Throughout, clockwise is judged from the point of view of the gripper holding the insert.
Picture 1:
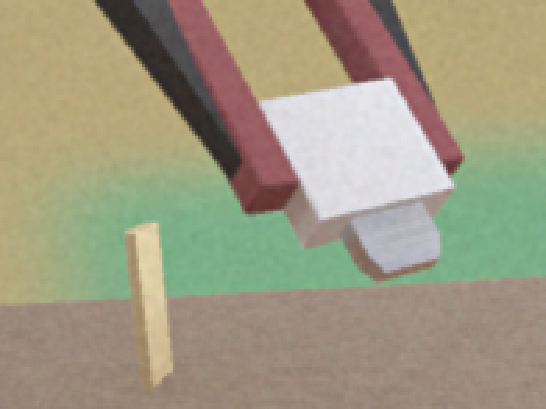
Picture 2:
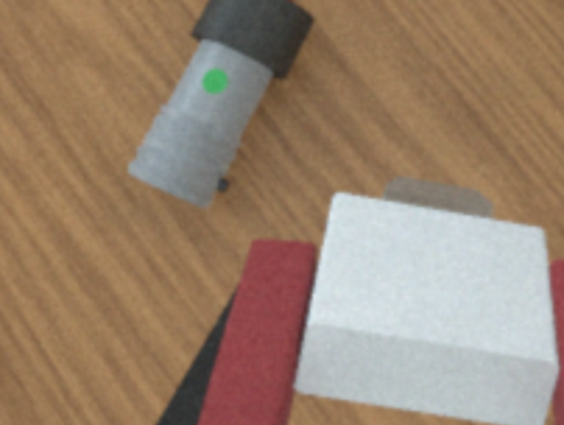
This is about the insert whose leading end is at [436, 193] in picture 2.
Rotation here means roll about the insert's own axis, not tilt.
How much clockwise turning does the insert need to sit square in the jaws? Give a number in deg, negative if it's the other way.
-6.7
